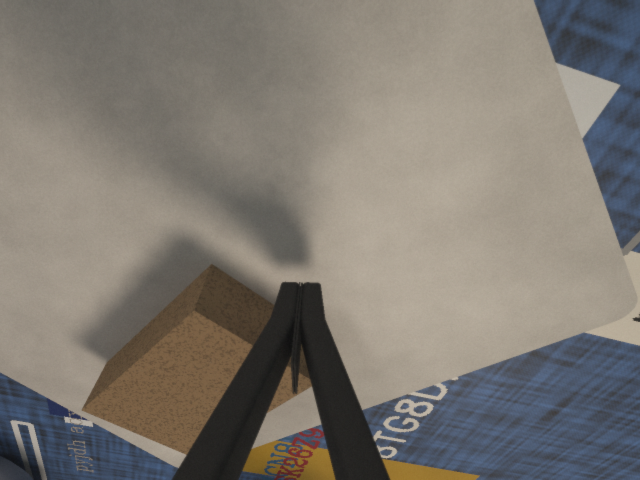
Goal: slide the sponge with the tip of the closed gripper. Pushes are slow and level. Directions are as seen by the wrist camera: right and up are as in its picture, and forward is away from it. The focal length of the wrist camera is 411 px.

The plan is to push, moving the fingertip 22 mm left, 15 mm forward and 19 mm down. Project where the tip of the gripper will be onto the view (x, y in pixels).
(250, 337)

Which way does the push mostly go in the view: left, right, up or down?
left

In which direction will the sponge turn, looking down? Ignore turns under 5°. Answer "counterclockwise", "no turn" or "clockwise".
no turn

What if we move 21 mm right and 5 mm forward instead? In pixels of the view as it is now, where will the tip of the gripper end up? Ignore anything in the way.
(356, 295)

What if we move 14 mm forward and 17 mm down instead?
(302, 333)
